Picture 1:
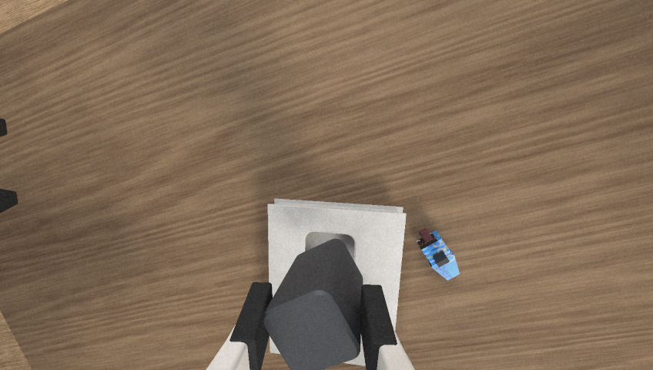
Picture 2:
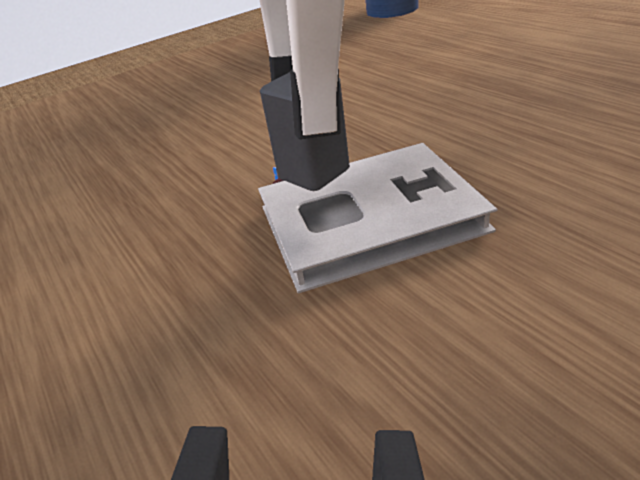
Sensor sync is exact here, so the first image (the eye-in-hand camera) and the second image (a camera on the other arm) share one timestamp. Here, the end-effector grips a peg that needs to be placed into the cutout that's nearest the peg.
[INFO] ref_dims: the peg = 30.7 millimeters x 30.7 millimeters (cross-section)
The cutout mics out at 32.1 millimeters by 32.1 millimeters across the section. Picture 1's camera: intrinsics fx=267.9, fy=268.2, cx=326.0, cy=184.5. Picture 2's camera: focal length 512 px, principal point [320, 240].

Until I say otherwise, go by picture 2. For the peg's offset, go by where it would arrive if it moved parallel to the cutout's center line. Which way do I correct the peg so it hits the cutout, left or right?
right
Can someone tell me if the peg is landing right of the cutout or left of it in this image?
It's landing left of it.
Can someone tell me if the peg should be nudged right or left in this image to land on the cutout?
It should be nudged right.
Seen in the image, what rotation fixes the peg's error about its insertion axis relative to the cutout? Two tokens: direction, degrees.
clockwise 31
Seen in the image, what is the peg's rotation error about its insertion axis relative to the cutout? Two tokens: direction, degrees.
anticlockwise 31
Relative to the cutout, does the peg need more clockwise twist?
Yes.
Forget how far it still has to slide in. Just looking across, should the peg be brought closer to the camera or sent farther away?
closer
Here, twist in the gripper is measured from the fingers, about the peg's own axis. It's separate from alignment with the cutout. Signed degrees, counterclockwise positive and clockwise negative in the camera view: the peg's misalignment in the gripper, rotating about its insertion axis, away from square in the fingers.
30°
